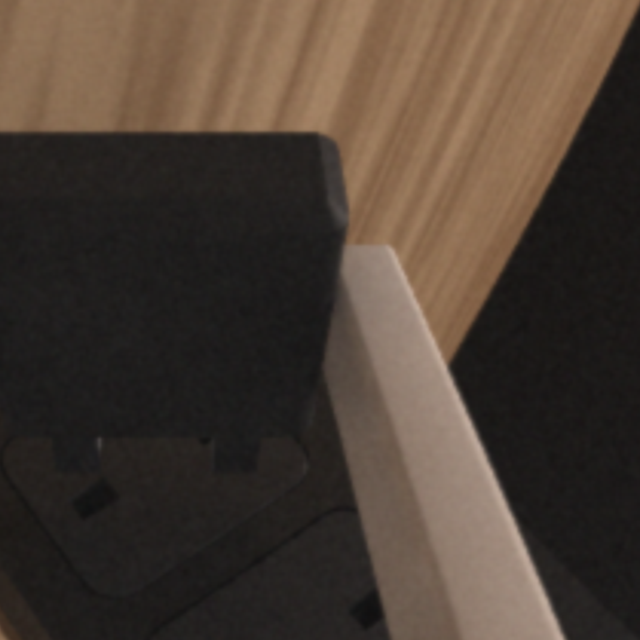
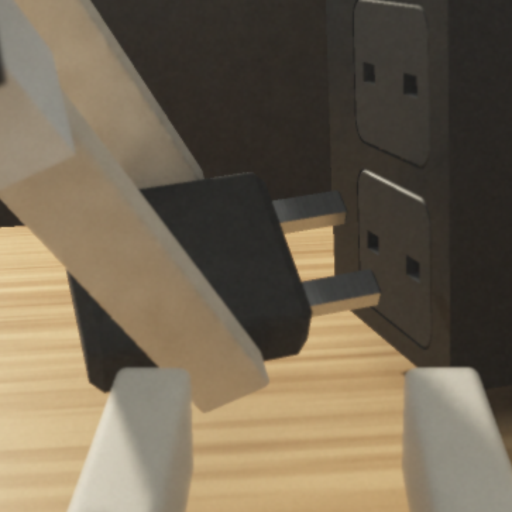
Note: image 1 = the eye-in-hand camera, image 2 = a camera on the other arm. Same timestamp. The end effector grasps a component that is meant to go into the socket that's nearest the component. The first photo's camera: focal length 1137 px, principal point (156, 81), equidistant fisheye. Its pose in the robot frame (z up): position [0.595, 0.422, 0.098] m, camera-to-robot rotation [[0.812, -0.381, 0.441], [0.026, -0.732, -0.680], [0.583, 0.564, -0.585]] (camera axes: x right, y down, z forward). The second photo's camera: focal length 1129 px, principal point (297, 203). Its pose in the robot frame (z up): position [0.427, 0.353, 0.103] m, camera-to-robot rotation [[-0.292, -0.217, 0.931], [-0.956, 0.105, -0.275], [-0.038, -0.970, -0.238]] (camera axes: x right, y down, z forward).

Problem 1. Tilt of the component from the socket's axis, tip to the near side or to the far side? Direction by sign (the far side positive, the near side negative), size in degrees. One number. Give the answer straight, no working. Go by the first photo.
-4
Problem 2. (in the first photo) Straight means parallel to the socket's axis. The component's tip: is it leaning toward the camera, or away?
toward
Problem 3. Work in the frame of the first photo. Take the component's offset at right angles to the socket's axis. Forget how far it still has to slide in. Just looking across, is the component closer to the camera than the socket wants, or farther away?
closer
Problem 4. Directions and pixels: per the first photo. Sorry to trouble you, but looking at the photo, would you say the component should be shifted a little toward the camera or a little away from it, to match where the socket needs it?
away
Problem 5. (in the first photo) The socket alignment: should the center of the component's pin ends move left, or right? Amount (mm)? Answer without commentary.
Left, 0.3 mm
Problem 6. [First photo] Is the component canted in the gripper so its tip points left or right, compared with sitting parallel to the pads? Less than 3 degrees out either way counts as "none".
none
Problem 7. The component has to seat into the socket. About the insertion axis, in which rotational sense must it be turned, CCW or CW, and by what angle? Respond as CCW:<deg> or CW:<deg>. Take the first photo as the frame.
CCW:36
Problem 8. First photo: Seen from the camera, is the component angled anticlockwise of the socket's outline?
No
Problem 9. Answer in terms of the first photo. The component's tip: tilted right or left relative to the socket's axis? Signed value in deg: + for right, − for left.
0
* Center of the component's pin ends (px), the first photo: (156, 463)
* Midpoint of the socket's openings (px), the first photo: (154, 461)
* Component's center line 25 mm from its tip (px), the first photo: (156, 362)
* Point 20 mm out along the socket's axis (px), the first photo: (155, 395)
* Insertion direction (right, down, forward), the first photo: [-0.01, 0.72, 0.69]
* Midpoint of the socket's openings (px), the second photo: (392, 255)
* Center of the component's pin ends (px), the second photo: (359, 245)
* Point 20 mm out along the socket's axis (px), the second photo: (304, 266)
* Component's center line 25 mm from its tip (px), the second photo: (244, 265)
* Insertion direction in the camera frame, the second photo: [0.95, -0.11, 0.30]
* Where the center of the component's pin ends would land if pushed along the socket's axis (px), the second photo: (396, 240)
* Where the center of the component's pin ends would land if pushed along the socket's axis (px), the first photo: (155, 488)
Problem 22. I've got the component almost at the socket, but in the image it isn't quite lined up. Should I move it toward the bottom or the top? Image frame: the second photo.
bottom
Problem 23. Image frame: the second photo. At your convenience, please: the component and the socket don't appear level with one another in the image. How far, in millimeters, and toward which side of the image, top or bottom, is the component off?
Toward the top, 3.0 mm
